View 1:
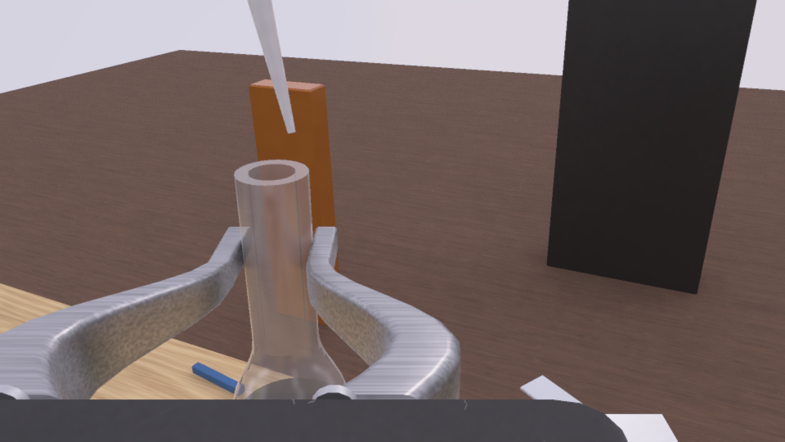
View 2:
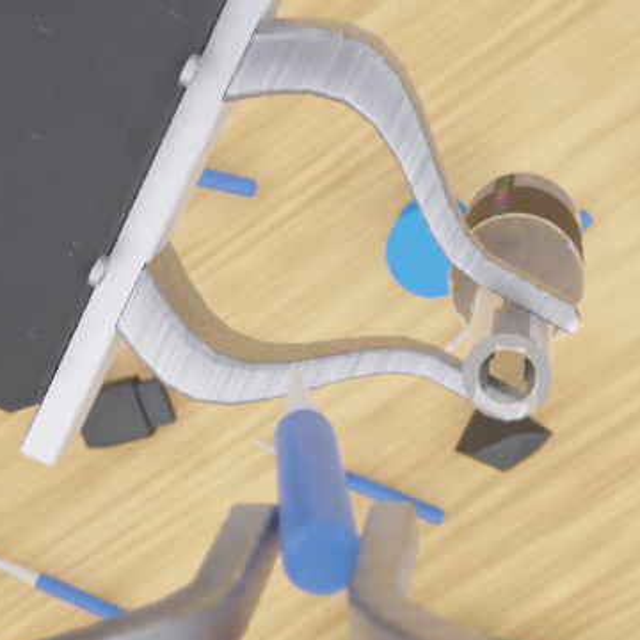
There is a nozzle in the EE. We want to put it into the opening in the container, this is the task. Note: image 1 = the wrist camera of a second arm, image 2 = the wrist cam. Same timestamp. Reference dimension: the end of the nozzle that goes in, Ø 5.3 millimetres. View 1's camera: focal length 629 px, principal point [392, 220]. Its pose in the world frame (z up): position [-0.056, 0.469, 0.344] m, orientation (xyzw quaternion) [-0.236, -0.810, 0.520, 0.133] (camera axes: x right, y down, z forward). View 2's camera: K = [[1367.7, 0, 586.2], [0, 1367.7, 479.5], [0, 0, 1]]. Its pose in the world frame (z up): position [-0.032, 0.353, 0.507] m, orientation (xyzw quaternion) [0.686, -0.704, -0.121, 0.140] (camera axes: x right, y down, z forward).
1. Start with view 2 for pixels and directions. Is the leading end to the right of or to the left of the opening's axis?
Left
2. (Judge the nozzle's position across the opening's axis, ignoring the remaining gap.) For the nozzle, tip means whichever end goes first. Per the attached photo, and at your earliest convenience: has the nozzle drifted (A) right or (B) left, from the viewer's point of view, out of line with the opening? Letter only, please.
B
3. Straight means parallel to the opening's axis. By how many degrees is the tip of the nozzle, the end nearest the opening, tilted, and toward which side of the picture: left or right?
9° to the left
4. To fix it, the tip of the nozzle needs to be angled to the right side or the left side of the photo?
It needs to be angled to the right side.
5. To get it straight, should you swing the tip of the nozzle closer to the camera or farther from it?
closer
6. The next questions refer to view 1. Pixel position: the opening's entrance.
[271, 172]
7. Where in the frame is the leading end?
[291, 132]
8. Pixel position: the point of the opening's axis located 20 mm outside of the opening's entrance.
[262, 65]
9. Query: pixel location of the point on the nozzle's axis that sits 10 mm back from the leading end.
[273, 58]
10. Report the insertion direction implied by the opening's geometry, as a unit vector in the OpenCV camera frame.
[0.00, 0.91, 0.42]
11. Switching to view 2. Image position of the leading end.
[294, 370]
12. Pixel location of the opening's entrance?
[507, 377]
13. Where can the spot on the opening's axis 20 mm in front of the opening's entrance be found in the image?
[502, 421]
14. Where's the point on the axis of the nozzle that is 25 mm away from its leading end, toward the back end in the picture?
[300, 412]
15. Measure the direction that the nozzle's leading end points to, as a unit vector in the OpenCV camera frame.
[-0.23, -0.28, 0.93]
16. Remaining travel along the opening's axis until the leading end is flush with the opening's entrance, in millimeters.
17 mm
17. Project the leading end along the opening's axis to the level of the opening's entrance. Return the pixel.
[313, 336]
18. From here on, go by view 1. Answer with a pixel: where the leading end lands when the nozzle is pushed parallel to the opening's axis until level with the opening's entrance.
[299, 239]
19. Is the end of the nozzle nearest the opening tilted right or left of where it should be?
right
